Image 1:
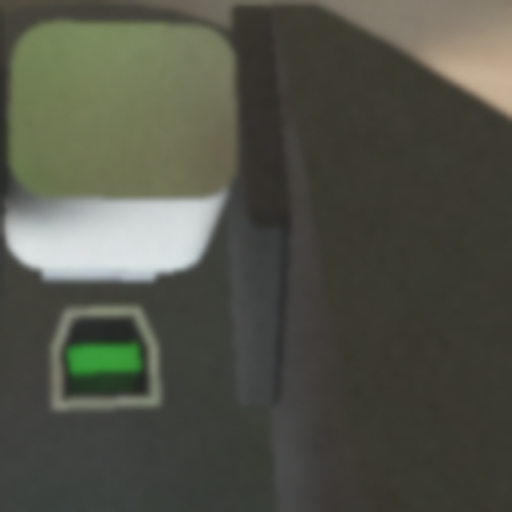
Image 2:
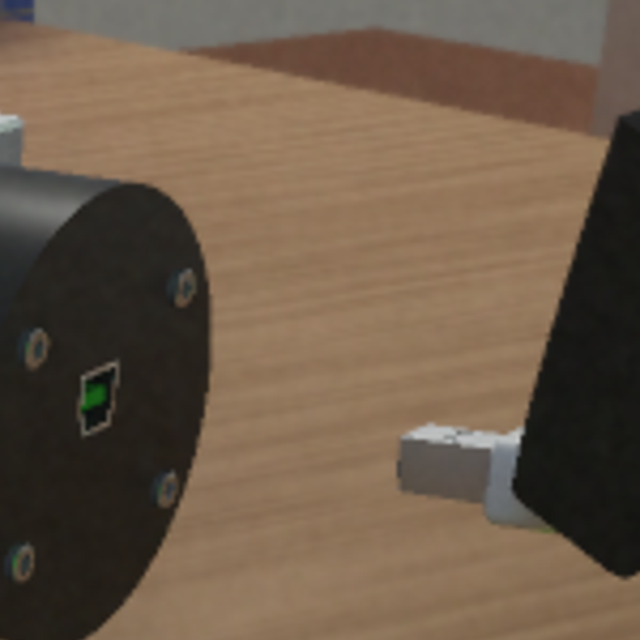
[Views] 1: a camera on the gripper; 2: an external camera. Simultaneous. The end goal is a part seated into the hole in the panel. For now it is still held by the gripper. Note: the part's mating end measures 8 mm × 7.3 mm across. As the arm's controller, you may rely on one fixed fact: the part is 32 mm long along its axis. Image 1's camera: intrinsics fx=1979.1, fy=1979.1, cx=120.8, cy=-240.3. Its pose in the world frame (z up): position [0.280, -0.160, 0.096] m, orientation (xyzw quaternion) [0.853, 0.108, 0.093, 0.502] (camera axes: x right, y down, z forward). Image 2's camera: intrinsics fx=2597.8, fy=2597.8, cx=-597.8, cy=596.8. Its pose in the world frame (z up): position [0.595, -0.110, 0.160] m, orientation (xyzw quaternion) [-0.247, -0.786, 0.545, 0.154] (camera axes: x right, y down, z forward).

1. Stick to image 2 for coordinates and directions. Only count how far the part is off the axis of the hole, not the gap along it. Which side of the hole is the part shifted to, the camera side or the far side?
The far side, 2.5 mm.
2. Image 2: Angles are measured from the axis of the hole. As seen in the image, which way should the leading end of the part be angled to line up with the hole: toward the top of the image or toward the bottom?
top
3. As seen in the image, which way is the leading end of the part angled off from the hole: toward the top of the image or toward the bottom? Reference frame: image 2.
bottom
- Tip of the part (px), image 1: (98, 228)
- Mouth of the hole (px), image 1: (104, 356)
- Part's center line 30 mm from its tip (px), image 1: (122, 117)
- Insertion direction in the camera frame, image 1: [-0.06, 0.48, 0.88]
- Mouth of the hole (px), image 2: (97, 399)
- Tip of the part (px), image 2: (410, 458)
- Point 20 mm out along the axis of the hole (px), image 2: (236, 427)
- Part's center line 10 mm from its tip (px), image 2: (490, 470)
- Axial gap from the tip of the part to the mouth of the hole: 42.0 mm
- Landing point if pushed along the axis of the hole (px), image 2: (106, 398)
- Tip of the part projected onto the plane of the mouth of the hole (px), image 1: (77, 353)
